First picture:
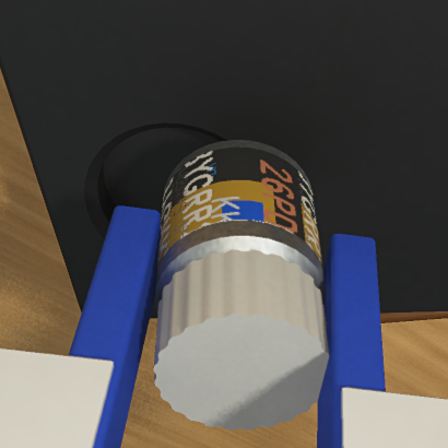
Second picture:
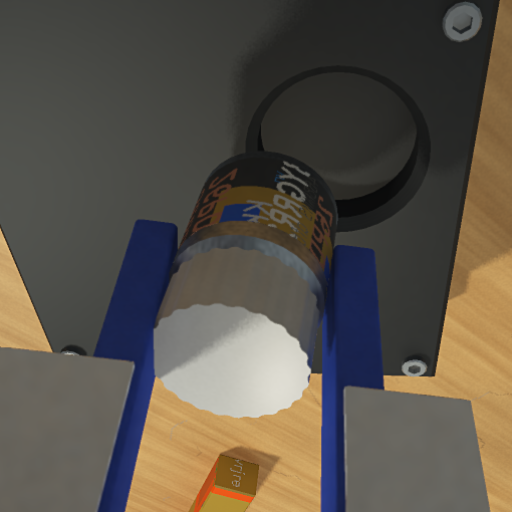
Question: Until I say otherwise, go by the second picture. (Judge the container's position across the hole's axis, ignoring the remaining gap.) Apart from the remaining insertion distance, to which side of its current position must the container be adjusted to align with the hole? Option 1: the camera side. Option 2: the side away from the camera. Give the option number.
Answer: 1
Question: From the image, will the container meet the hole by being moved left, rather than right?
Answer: No
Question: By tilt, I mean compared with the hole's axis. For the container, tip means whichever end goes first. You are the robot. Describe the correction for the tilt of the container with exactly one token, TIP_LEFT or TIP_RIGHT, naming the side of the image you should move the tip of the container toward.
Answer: TIP_LEFT
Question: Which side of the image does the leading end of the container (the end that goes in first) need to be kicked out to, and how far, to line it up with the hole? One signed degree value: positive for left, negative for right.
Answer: 4°
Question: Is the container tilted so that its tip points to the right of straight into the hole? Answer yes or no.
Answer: yes
